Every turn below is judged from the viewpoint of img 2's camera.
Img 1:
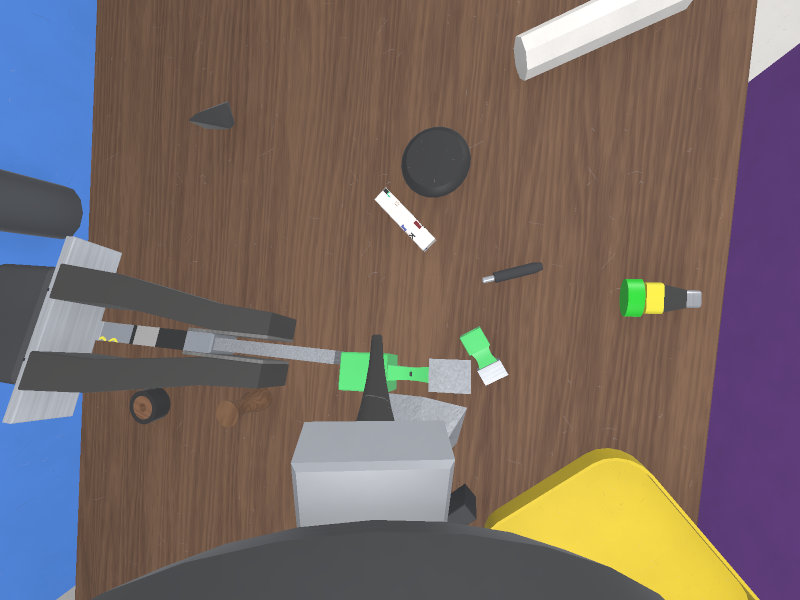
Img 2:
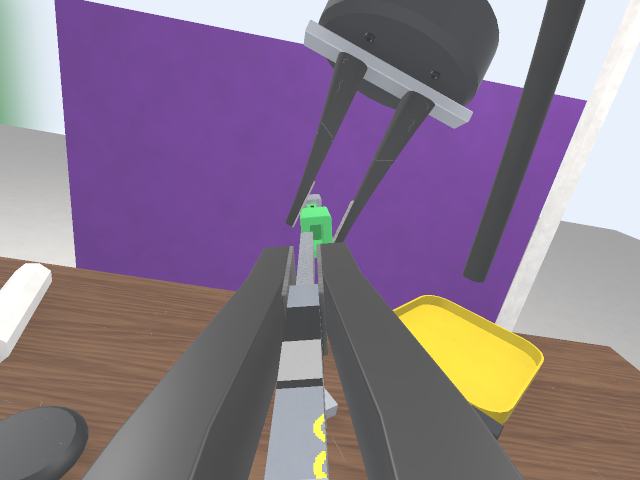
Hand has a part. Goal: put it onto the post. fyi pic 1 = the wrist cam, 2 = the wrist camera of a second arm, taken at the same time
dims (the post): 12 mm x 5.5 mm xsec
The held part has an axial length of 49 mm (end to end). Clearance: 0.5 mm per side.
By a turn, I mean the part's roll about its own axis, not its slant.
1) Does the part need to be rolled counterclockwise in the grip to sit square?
no
